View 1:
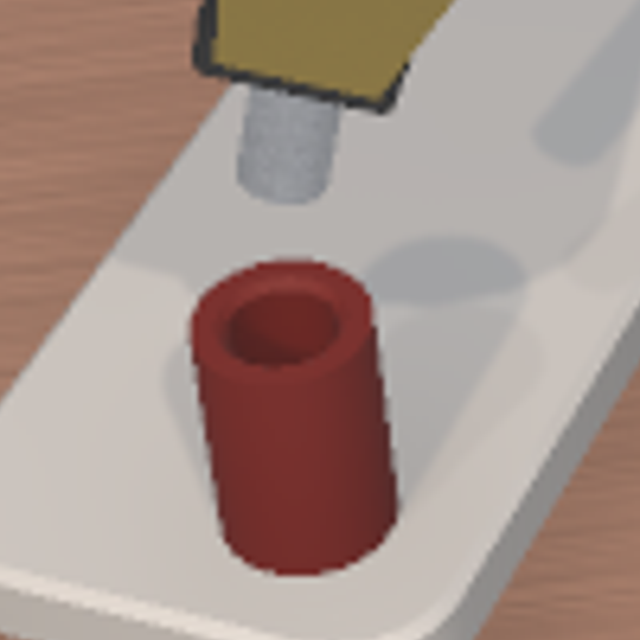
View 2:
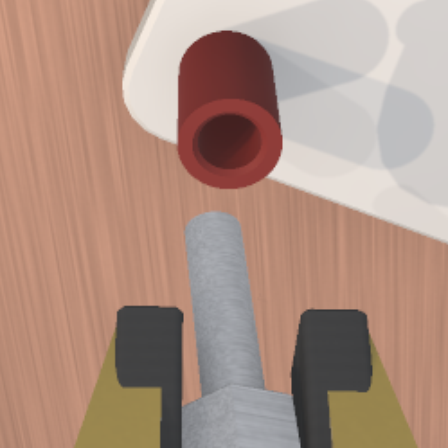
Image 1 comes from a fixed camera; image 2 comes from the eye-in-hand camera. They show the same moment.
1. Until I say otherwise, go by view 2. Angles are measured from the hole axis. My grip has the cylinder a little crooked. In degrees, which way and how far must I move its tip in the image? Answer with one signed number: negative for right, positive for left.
-4°
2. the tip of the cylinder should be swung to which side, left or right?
right
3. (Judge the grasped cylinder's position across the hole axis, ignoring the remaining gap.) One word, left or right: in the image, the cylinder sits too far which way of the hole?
left
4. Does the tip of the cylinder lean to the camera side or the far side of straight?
It leans to the camera side, by 14°.
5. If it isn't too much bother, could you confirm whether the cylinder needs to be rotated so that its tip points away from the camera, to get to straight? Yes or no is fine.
Yes
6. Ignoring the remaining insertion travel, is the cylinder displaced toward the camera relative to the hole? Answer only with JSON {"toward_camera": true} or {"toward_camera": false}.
{"toward_camera": false}
